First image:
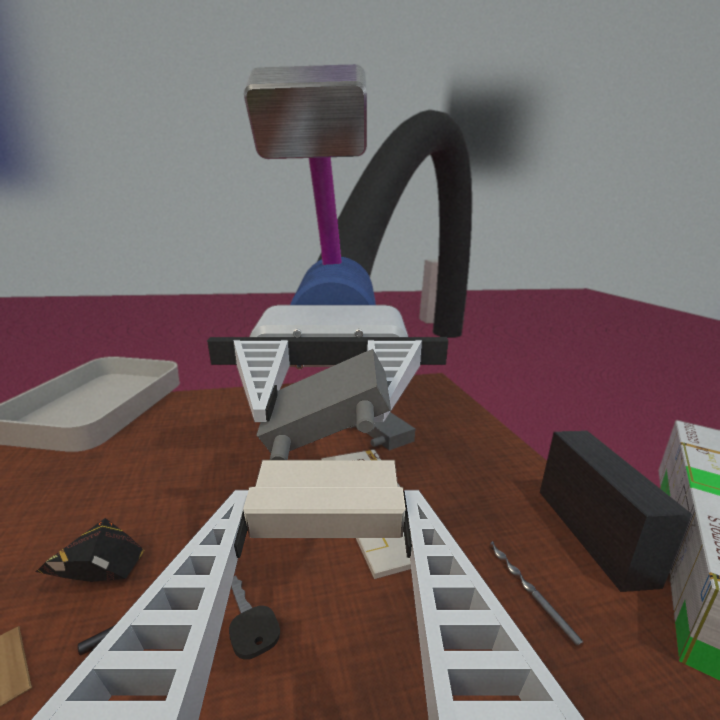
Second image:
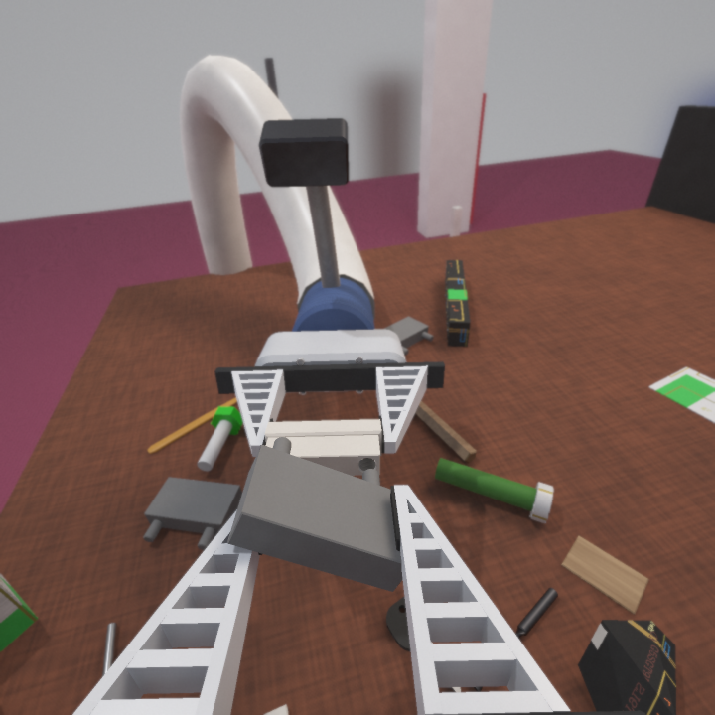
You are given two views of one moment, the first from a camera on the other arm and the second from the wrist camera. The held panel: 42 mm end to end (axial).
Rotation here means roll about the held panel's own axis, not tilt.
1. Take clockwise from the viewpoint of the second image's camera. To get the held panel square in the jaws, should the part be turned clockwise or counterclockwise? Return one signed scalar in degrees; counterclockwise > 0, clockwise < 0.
26.5
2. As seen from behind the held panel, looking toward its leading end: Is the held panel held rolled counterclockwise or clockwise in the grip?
clockwise
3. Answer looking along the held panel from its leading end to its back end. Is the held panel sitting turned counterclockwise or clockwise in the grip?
counterclockwise
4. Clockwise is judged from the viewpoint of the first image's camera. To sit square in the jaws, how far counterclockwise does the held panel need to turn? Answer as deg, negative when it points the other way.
-26.5
